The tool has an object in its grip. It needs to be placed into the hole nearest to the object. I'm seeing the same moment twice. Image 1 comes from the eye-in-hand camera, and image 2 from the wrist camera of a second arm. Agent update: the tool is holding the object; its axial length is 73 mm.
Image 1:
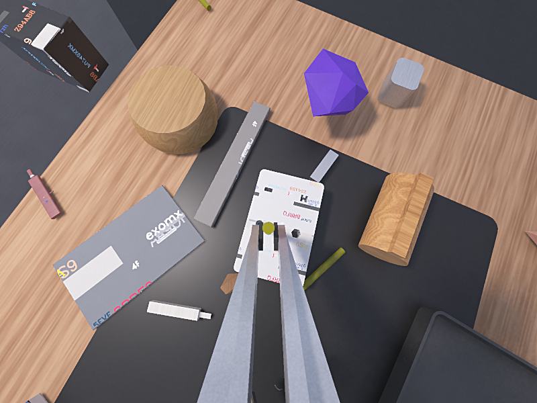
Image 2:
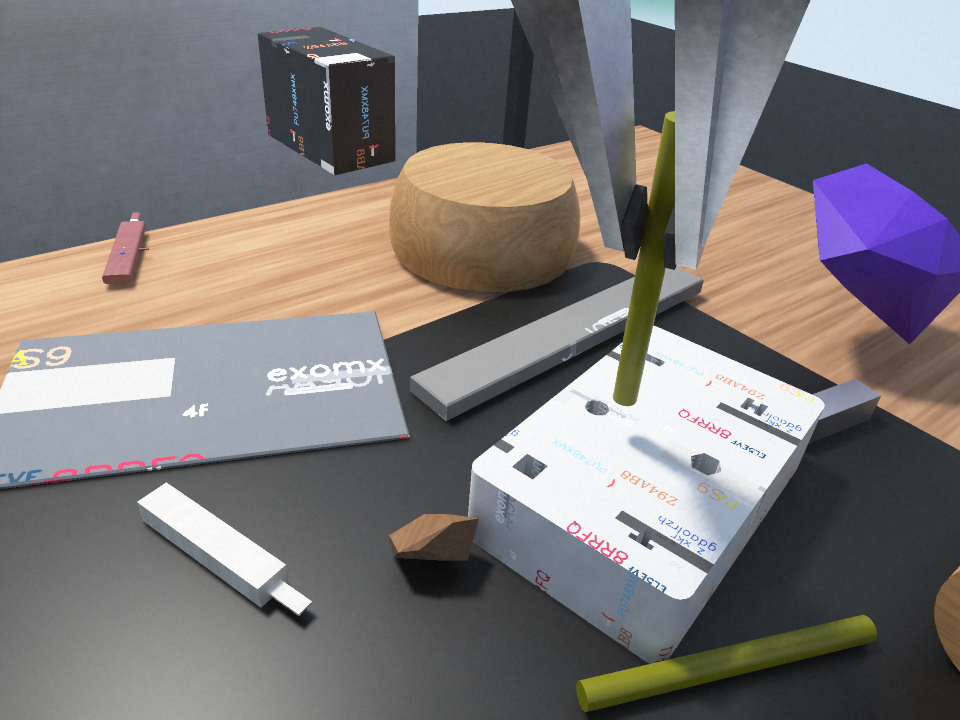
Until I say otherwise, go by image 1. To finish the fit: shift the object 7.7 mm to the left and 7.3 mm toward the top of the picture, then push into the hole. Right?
No. Tilt the object's top 4.5 degrees toward the top of the picture, pivoting on its leading end. Then make that move, and guide it straight in.
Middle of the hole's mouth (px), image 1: [259, 223]
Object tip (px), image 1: [268, 231]
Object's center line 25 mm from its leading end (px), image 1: [268, 230]
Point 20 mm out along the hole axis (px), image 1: [258, 220]
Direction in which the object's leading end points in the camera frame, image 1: [0.00, 0.14, 0.99]
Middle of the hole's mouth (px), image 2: [597, 407]
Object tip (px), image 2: [624, 397]
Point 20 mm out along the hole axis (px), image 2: [609, 348]
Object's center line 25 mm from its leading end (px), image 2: [640, 319]
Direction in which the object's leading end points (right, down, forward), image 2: [-0.02, 0.77, 0.64]
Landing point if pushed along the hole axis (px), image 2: [616, 431]
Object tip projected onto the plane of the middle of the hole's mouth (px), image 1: [268, 232]
